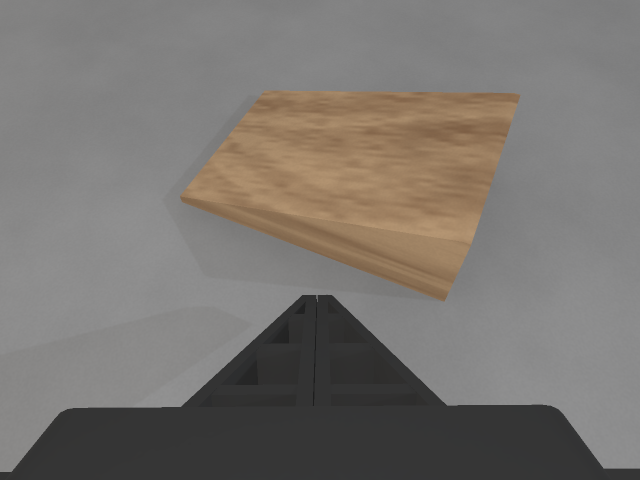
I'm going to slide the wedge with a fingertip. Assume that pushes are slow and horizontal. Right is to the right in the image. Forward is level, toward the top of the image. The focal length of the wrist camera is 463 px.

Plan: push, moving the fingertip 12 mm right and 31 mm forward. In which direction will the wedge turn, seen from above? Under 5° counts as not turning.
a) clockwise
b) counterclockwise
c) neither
c

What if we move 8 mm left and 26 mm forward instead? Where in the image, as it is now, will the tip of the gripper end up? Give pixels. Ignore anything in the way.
[288, 224]

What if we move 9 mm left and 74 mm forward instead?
[292, 113]
